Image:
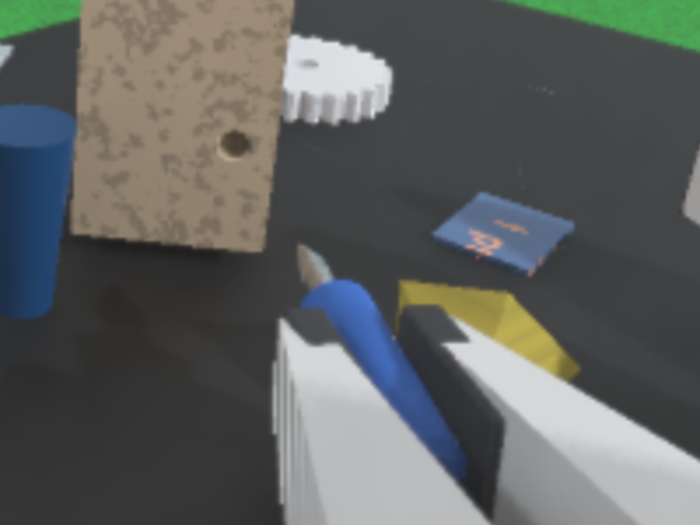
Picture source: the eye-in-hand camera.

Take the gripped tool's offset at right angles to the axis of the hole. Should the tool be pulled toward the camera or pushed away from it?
pulled
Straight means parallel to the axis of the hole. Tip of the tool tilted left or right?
Left
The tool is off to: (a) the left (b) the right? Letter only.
b
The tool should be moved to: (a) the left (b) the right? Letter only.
a
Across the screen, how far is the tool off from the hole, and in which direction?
12 mm to the right
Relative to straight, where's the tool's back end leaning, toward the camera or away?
It's leaning away from the camera.
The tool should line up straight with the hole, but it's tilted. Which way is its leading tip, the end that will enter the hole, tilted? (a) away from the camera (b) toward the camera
b
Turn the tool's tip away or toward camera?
away
